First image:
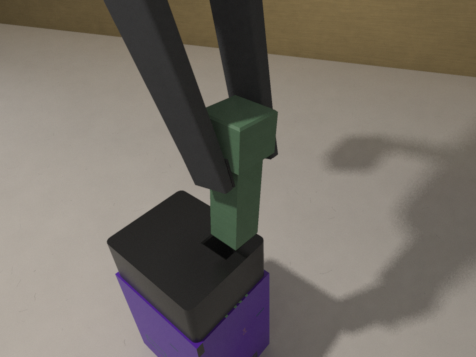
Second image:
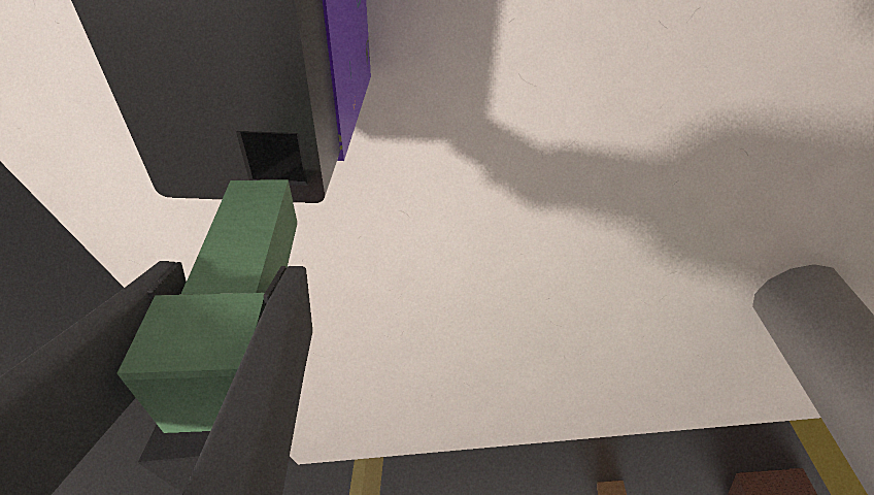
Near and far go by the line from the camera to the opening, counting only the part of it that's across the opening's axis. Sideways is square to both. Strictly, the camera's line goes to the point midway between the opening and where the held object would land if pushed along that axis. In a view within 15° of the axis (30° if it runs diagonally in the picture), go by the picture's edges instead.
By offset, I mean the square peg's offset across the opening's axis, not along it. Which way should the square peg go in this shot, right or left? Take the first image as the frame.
It should go left.
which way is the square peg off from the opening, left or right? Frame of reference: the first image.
right
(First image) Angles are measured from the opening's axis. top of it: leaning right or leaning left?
right
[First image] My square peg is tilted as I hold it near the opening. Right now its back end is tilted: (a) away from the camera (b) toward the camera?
a
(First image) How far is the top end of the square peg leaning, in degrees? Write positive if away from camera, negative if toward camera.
+2°
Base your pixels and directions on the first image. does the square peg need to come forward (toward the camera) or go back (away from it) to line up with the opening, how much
back, 7 mm
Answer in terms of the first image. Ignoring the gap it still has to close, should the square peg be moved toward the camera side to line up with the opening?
No
